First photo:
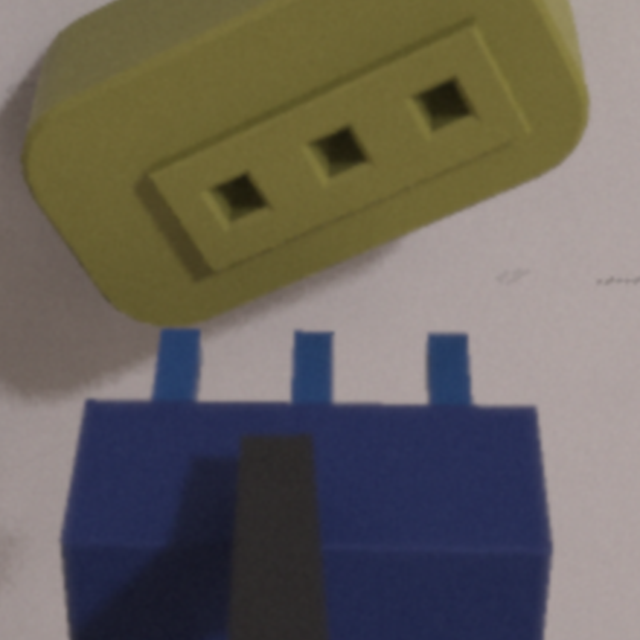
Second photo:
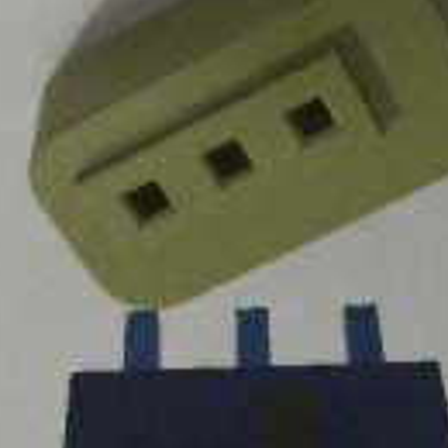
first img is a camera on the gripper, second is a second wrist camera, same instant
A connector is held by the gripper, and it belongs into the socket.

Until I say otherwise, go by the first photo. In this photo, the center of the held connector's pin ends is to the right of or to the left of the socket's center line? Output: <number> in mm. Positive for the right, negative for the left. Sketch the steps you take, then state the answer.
Leading end at (313, 347), socket at (337, 156)
Gap along the axis ≈ 34.9 mm
Pushed straight in, it lands at (317, 150)
Its miss has a component of 20.4 px to the left
Scale that way ≈ 9.61 px/mm
Offset = 20.4 / 9.61 = 2.1 mm
So: -2.1

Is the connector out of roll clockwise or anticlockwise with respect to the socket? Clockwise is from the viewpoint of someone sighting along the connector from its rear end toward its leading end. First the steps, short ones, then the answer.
Across its leading end, its midline runs from (161, 345) to (466, 349)
Matched to the socket, that would run from (182, 402) to (451, 289)
So it's rolled about 28° clockwise
So: Clockwise

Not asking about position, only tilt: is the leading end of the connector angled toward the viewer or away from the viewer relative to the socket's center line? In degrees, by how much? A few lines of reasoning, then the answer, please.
If it were straight, the connector would be seen about 36° from end-on
It's seen about 35° from end-on
Its rear end leans 36 - 35 = 1° toward the viewer, so its leading end points away from the viewer
So: Away, 1°

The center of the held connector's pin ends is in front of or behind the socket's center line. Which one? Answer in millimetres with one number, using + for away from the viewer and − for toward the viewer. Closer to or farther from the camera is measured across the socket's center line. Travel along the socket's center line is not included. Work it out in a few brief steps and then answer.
The first photo: leading end at (313, 347), socket at (337, 156)
The second photo: leading end at (251, 320), socket at (229, 162)
Let g be the gap along the axis, d the offset away from the first photo's camera, and s the offset to the right in the first photo
s ≈ -2.1 mm
In the first photo it looks 17.1 mm out along the axis: 0.51 g + 0.86 d + 0.01 s = 17.1
In the second photo it looks 17.5 mm out along the axis: 0.48 g - 0.88 d + 0.01 s = 17.5
Solving: g = 35.0 mm, d = -0.8 mm
So: -0.8
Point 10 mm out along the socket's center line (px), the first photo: (337, 208)
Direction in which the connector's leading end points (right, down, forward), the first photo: [0.04, -0.60, 0.80]
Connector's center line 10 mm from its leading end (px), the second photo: (254, 375)
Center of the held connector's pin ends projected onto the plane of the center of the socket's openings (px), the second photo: (246, 167)

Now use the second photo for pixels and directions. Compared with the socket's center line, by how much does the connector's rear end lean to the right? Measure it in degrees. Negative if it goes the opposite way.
0
